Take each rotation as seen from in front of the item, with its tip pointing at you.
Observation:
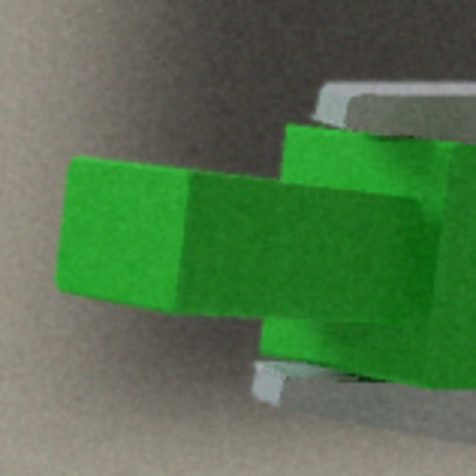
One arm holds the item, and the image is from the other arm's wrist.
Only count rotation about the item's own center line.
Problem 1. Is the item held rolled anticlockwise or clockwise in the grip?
anticlockwise
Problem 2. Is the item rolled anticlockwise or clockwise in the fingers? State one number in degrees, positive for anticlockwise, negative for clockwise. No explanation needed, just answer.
9
